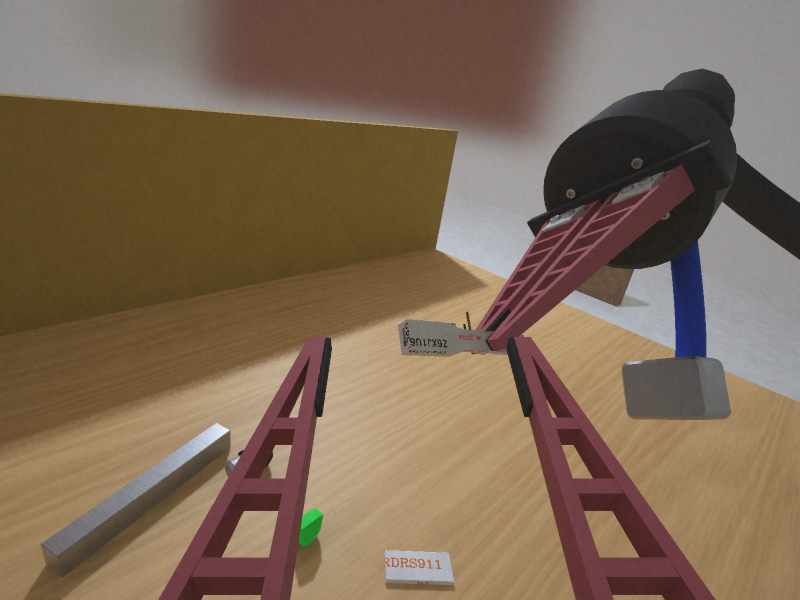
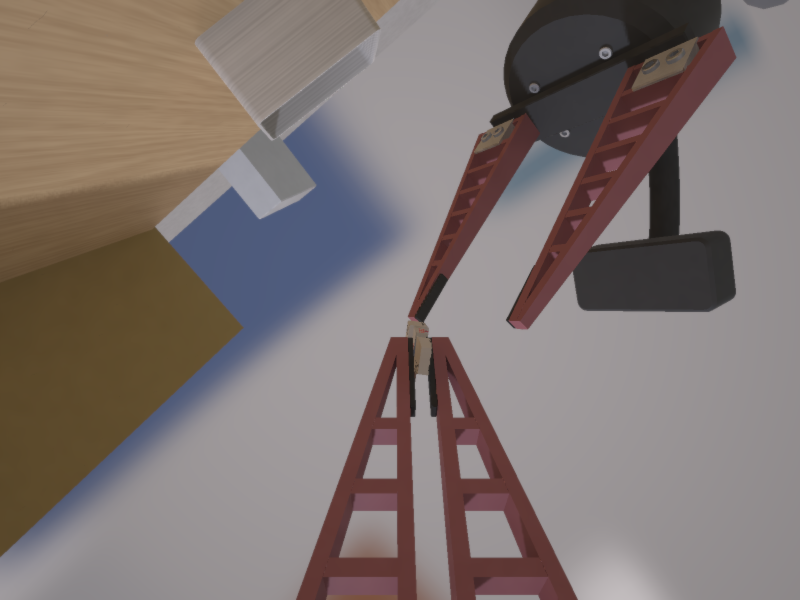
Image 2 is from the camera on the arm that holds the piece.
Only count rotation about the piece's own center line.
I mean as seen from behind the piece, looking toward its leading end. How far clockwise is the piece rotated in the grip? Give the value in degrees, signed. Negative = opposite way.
8
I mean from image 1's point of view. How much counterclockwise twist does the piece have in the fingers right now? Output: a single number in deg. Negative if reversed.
8
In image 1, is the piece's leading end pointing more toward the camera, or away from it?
Toward
